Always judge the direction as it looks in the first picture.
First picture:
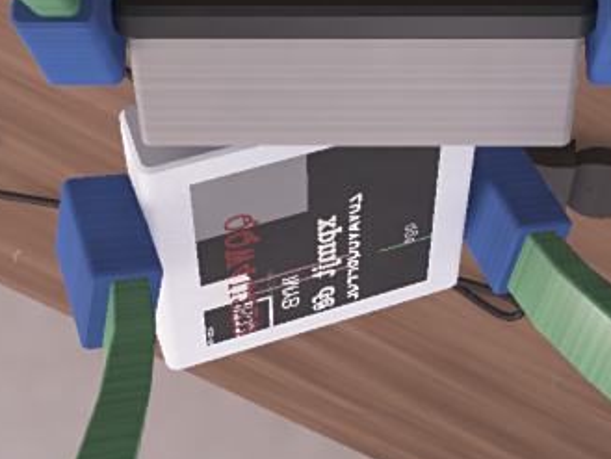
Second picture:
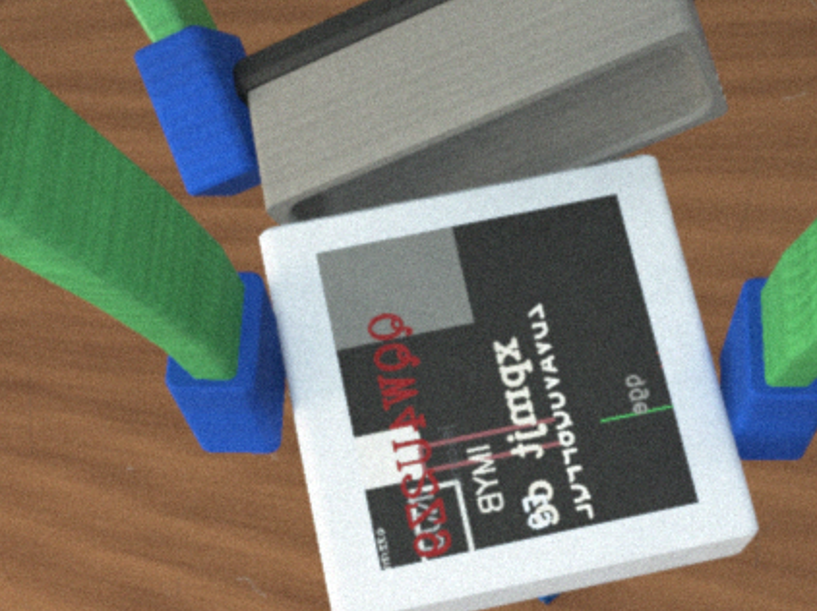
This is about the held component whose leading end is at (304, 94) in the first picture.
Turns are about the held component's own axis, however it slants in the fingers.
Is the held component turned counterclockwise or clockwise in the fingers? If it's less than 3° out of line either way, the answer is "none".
none
